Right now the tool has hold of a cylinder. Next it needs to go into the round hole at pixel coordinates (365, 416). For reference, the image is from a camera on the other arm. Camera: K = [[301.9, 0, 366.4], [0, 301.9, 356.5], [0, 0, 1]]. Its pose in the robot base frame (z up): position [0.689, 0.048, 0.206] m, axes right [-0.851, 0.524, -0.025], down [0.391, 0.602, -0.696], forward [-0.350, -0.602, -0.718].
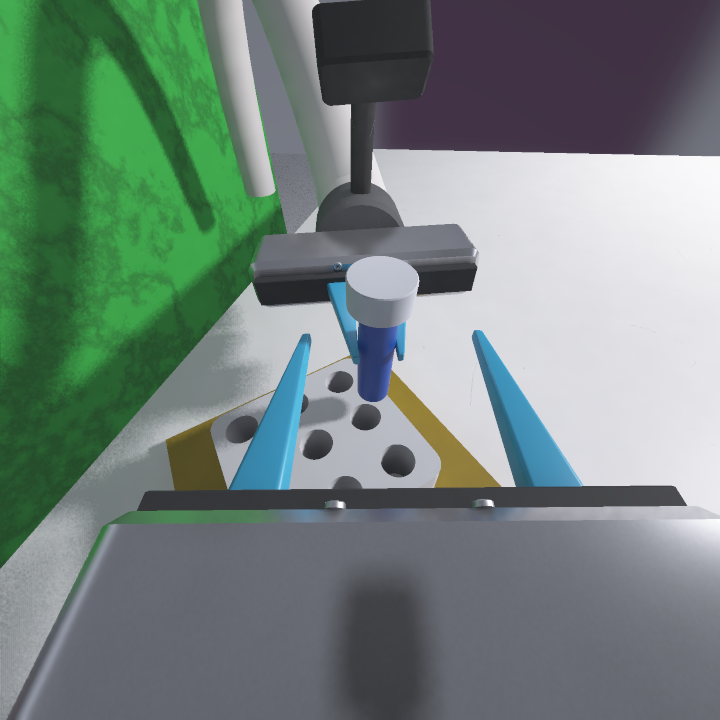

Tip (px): x=372, y=388
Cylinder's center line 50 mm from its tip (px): x=377, y=329
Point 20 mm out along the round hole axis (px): x=364, y=396
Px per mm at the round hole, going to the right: 1.7
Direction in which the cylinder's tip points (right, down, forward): [-0.03, 0.63, 0.77]
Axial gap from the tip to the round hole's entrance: 13 mm
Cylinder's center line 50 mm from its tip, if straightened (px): x=371, y=323
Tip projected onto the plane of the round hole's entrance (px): x=373, y=402
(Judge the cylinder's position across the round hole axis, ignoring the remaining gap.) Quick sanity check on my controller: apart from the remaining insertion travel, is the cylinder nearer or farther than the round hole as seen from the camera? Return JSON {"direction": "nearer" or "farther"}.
{"direction": "farther"}
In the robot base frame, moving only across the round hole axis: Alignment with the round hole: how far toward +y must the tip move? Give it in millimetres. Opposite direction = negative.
7
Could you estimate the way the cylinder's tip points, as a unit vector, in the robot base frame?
[0.00, -0.10, -0.99]
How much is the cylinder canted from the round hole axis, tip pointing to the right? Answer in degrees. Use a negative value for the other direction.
-3
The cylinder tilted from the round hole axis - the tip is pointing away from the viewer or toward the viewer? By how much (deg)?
Away, 5°
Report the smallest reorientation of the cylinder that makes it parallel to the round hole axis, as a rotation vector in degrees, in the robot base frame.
[6, 0, 0]
